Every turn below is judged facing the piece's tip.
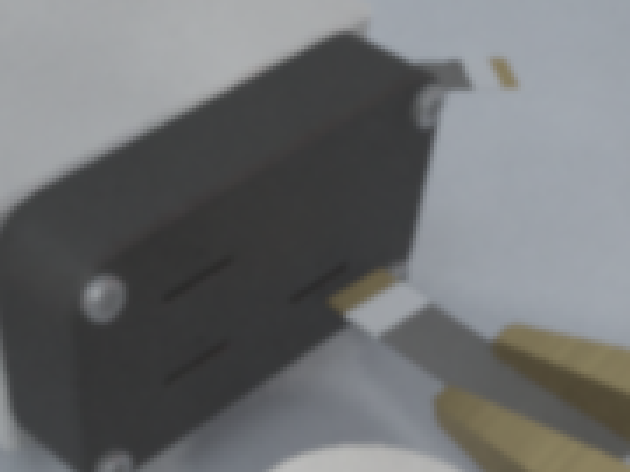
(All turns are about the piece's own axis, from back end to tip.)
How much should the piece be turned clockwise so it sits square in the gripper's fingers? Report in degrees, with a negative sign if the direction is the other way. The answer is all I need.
18

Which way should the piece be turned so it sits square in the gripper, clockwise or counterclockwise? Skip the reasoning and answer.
Clockwise
